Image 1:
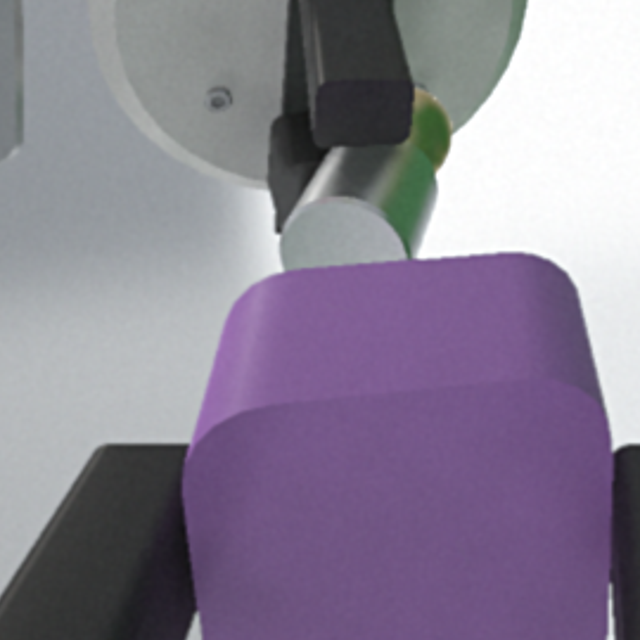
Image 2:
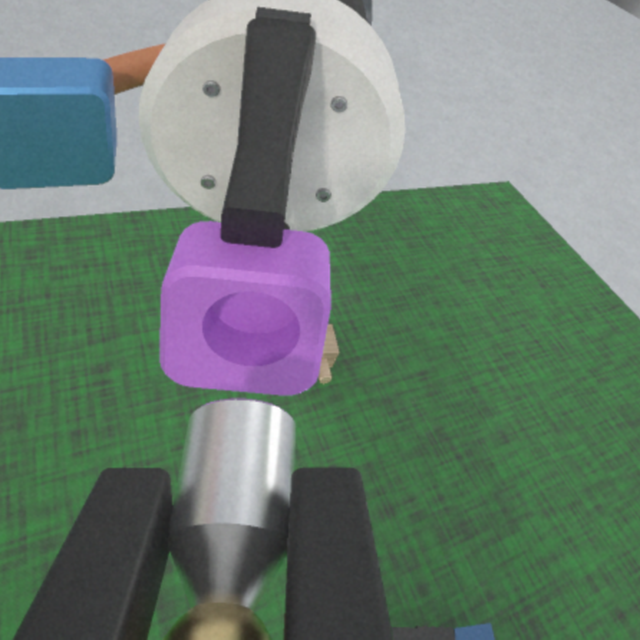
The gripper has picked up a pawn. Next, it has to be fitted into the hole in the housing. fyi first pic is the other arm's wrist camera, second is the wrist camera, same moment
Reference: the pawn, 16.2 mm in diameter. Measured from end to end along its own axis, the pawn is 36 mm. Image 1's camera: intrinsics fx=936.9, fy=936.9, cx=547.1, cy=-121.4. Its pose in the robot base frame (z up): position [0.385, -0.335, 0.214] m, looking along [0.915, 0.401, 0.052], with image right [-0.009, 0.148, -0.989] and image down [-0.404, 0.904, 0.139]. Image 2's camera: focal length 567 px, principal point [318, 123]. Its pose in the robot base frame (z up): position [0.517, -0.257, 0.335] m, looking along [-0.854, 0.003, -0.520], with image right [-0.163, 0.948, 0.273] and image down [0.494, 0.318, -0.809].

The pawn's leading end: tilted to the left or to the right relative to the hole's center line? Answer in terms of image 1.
Left

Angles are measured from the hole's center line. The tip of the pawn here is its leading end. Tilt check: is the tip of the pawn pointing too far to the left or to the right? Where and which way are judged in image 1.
left

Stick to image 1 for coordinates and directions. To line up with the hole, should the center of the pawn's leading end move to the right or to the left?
Right

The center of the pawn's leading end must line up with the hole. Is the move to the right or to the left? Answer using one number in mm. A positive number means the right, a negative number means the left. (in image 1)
5.4

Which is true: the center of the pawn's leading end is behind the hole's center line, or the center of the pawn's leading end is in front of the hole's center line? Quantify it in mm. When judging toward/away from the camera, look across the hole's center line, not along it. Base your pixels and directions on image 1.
Behind, 1.6 mm
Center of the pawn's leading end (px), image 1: [343, 260]
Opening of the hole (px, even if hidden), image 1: [383, 417]
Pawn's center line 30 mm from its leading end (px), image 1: [406, 131]
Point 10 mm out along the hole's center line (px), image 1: [386, 338]
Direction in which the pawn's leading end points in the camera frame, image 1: [-0.10, 0.24, -0.97]
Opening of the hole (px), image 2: [251, 330]
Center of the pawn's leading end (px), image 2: [242, 423]
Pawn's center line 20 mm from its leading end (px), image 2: [224, 588]
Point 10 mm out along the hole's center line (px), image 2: [245, 371]
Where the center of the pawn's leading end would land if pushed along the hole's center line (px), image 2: [258, 308]
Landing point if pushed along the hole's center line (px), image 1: [323, 432]
